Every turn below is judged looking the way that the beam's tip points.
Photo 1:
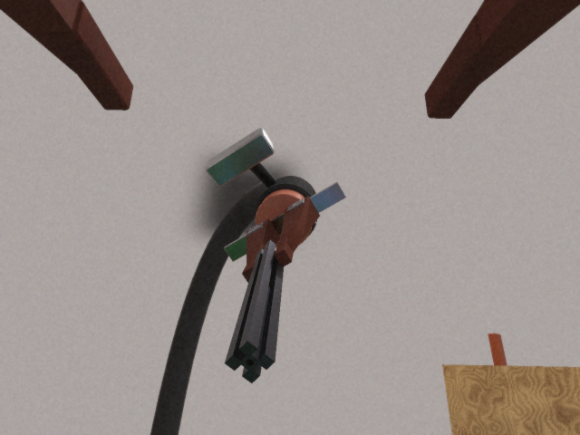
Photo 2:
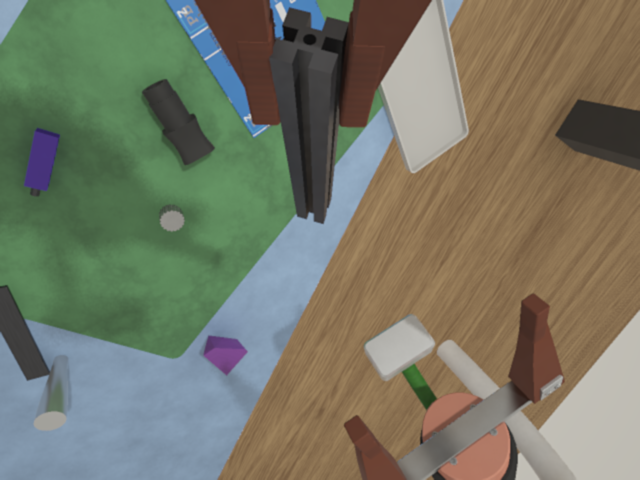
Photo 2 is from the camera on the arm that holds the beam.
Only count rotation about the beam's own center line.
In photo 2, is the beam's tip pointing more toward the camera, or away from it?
Away

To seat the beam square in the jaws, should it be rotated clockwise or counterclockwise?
Counterclockwise
